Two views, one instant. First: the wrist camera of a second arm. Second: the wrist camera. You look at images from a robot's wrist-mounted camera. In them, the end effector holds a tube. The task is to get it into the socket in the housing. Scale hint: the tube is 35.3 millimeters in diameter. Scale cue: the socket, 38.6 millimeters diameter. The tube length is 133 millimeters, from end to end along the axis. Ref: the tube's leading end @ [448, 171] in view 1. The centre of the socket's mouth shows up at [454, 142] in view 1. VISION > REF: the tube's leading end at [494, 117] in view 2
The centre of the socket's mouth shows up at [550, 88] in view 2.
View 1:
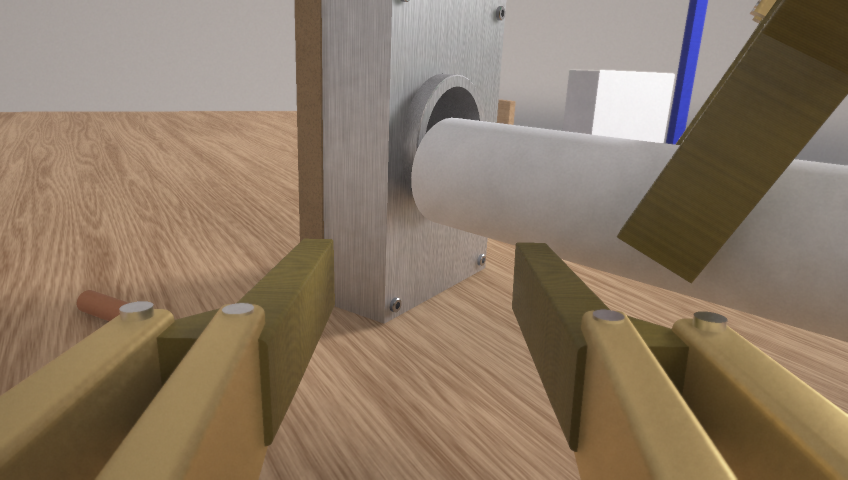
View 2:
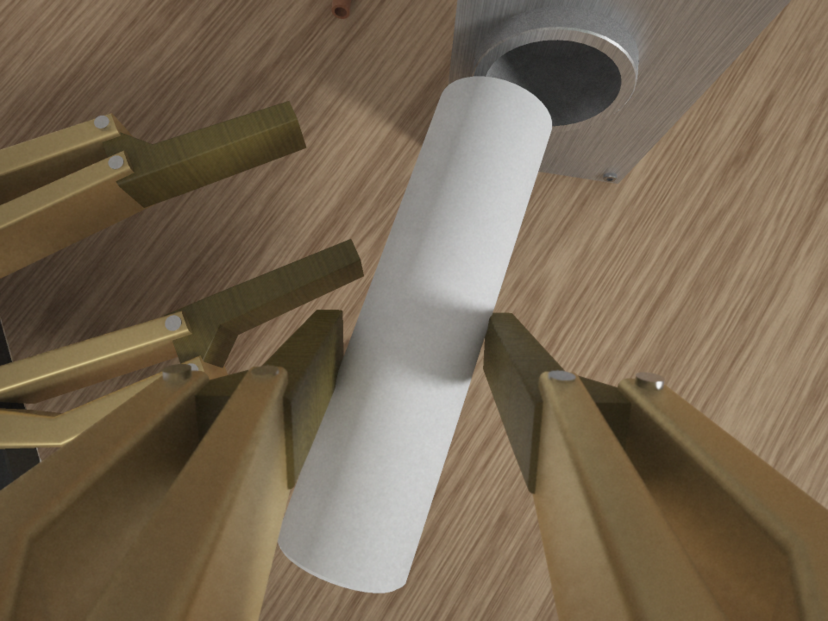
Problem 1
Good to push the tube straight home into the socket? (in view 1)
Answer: Not yet. Swing the tube's tail end 10° away from the camera, pivoting on its tip. Shift the tube 10.1 mm up in the image and 12.7 mm away from the camera. Then guide it straight in.
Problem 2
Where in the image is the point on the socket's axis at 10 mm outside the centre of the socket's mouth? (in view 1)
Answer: [479, 145]
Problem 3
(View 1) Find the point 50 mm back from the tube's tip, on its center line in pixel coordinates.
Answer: [584, 199]
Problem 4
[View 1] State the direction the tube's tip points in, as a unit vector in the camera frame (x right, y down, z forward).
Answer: [-0.72, -0.23, 0.65]
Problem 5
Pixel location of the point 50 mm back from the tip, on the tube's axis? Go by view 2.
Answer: [442, 266]
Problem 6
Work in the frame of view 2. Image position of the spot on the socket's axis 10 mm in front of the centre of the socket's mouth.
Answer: [546, 119]
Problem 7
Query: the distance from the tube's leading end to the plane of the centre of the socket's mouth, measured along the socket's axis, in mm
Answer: 6.9 mm
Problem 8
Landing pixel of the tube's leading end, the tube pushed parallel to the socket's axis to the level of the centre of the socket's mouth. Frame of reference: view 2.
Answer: [497, 97]
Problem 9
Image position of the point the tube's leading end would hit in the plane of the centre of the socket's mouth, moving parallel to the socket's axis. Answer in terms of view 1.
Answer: [431, 168]
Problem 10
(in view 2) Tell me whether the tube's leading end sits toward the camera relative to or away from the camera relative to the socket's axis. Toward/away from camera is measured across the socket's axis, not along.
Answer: away
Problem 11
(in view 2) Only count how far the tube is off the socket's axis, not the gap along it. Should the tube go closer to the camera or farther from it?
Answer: Closer
